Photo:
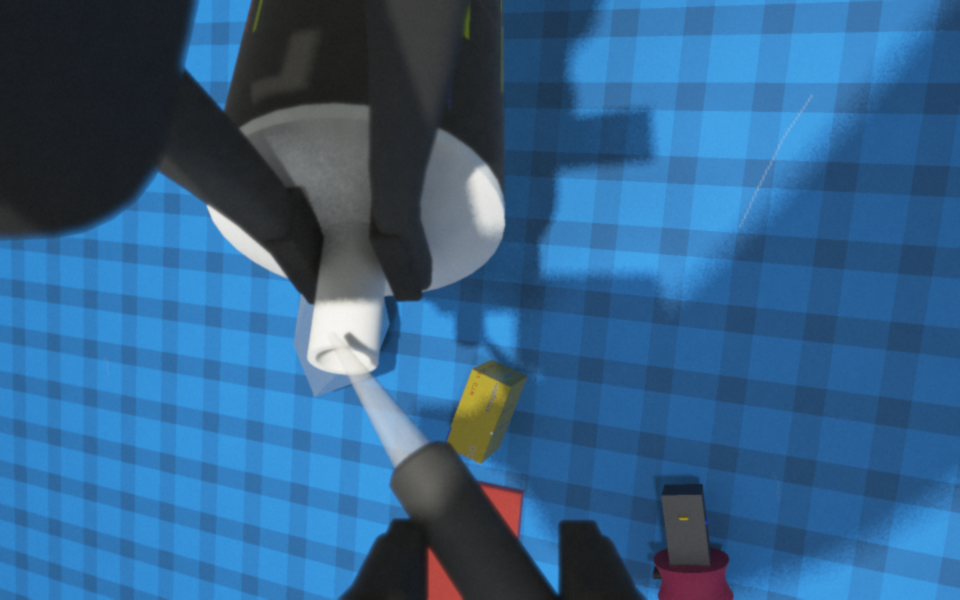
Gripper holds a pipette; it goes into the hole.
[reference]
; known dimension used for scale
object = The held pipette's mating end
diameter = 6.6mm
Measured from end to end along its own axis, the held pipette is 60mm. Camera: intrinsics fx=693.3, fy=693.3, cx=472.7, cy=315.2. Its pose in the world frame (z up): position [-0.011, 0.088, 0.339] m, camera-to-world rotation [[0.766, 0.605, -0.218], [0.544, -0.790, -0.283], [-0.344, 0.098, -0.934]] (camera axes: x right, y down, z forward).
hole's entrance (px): [343, 360]
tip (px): [331, 334]
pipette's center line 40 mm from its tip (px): [480, 552]
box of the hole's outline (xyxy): [315, 348, 370, 371]
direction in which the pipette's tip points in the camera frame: [-0.58, -0.72, 0.38]
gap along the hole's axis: 1.6 mm
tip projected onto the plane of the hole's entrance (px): [332, 325]
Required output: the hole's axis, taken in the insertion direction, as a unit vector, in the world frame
[-0.62, 0.57, -0.53]
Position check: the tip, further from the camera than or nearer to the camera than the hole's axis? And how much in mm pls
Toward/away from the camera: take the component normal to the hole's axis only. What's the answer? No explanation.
nearer, 13.0 mm
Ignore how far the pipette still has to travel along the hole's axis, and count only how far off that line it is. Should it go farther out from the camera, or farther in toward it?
Farther out from the camera, 13.0 mm.
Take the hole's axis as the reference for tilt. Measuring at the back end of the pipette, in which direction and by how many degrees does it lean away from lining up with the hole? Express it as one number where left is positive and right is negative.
-35°
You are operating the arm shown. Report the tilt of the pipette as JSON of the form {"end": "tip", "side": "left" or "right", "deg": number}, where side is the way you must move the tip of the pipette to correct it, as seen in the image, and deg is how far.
{"end": "tip", "side": "right", "deg": 35}
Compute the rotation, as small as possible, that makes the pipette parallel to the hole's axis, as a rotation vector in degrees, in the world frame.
[3, -23, -28]
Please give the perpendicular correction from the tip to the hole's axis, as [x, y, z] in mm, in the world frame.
[0.8, -8.5, -10.0]
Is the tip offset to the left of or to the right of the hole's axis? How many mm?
left, 2.3 mm
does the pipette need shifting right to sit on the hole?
yes
